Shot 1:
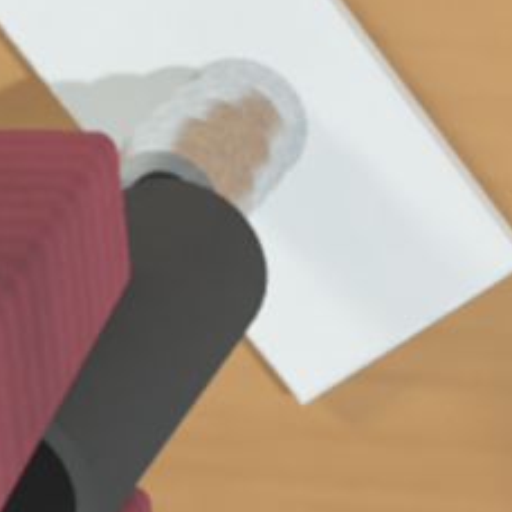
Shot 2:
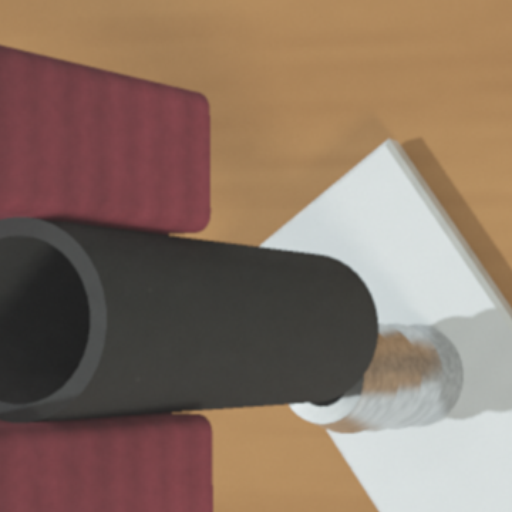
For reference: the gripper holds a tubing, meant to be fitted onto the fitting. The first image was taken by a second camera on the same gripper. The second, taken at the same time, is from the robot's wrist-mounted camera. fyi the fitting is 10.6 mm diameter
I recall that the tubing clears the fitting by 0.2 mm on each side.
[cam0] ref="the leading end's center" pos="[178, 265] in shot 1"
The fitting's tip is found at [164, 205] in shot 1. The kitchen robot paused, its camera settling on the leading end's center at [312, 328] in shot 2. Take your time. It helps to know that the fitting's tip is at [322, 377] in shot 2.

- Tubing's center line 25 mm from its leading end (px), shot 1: [60, 404]
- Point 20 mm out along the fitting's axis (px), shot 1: [65, 309]

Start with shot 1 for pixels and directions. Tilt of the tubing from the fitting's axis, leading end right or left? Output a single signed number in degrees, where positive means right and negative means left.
-0.7

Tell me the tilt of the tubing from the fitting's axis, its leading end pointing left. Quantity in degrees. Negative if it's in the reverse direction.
+0.7

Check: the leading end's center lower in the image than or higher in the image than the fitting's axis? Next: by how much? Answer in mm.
Lower, 4.5 mm

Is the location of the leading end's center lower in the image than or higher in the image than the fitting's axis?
Lower
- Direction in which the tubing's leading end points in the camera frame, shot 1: [0.12, -0.42, 0.90]
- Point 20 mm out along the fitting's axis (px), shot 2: [195, 380]
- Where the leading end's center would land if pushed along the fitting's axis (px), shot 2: [314, 328]

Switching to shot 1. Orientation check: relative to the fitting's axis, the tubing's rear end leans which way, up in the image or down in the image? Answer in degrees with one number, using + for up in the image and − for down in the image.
+0.5

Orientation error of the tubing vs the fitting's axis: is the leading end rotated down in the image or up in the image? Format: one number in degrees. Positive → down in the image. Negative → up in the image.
+0.5
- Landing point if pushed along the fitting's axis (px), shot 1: [179, 264]

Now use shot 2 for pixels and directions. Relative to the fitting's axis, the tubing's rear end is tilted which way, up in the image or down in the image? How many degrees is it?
Down, 0.5°

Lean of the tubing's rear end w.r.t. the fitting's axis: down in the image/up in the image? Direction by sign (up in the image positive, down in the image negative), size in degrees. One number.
-0.5

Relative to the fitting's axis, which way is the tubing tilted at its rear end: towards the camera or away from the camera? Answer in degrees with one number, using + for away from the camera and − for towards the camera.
+0.7
